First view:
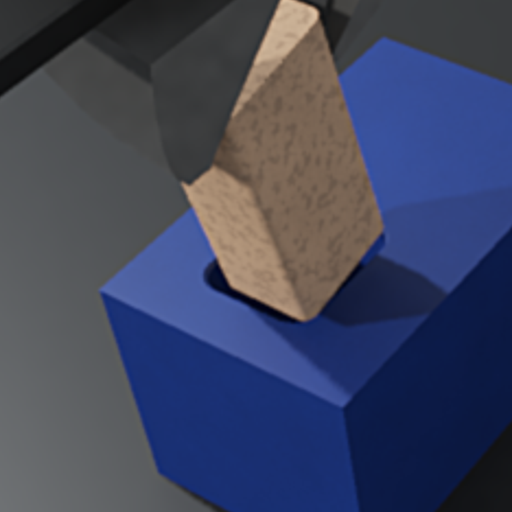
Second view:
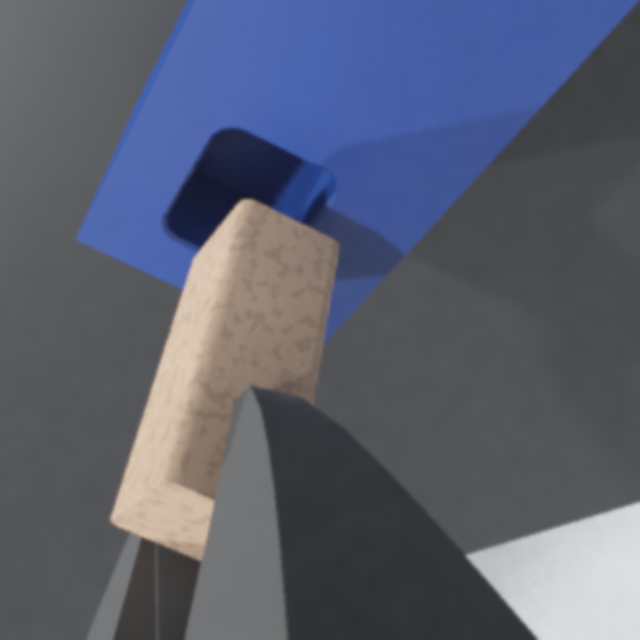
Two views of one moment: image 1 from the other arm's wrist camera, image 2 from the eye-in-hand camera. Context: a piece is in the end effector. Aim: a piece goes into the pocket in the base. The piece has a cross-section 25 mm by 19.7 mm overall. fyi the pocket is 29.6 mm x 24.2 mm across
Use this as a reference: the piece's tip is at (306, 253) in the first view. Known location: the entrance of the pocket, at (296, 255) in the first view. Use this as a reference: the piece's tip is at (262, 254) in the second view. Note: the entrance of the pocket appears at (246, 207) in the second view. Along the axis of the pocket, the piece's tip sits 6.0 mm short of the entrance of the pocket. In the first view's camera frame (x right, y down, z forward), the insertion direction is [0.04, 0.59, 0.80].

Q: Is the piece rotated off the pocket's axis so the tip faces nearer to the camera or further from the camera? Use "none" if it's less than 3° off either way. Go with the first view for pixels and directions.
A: Further
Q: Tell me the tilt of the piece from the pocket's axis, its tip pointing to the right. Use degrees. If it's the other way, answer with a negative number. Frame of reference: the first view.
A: 8
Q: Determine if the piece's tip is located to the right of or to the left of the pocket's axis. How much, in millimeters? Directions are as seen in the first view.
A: 1.8 mm right
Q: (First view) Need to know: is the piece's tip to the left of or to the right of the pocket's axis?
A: Right
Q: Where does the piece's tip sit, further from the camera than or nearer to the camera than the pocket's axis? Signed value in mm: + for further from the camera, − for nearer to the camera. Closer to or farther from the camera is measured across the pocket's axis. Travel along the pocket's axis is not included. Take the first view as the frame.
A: -6.7
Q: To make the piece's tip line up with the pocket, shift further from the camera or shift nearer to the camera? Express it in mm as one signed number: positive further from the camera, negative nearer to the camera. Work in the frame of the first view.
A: 6.7
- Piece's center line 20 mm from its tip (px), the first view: (277, 180)
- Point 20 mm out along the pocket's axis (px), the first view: (281, 169)
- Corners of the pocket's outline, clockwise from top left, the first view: (196, 279), (293, 189), (394, 232), (300, 327)
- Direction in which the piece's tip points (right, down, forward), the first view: [0.15, 0.44, 0.88]
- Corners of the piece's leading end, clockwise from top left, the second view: (244, 195), (344, 244), (278, 305), (190, 263)
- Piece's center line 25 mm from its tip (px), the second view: (233, 373)
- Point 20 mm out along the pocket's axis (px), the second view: (232, 281)
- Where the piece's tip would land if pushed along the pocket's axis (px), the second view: (266, 233)
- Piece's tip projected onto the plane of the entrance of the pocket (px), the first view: (310, 278)
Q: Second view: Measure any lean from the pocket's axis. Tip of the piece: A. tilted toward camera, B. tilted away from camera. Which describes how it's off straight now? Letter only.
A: A
